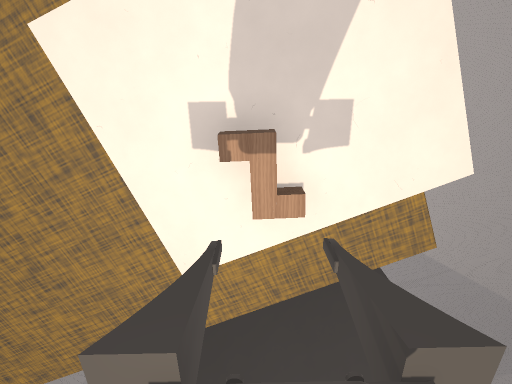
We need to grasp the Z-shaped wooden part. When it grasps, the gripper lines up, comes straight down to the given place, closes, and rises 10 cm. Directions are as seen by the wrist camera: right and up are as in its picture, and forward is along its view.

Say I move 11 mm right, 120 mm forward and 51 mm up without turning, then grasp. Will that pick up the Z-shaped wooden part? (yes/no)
yes
